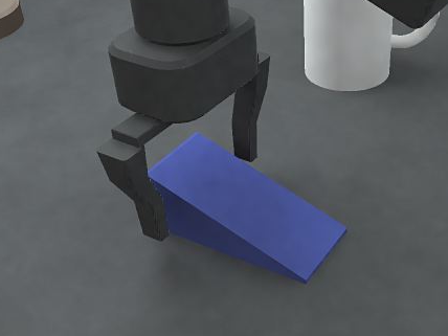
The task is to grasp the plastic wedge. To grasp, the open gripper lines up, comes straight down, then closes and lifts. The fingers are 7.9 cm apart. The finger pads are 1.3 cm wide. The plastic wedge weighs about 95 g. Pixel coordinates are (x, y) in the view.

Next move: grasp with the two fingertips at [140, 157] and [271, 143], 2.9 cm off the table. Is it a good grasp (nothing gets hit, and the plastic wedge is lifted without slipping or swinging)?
No.
